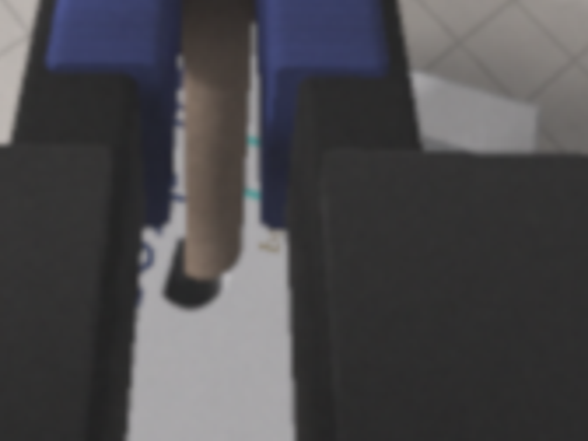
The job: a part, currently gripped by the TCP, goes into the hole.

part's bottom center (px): (207, 245)
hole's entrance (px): (191, 271)
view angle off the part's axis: 31°
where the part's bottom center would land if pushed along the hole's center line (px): (195, 274)
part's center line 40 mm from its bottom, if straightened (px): (247, 145)

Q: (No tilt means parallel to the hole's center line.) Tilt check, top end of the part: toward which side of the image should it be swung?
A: Right

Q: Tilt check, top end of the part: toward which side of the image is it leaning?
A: Left

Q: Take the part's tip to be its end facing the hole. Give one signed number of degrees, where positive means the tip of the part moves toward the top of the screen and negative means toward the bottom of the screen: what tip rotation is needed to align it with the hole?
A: 16

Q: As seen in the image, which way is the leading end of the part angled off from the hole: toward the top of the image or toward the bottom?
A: bottom

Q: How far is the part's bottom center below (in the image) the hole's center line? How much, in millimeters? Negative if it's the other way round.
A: 0.4

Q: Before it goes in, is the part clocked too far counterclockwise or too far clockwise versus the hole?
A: counterclockwise

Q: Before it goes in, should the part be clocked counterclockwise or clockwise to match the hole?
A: clockwise
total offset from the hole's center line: 0.8 mm
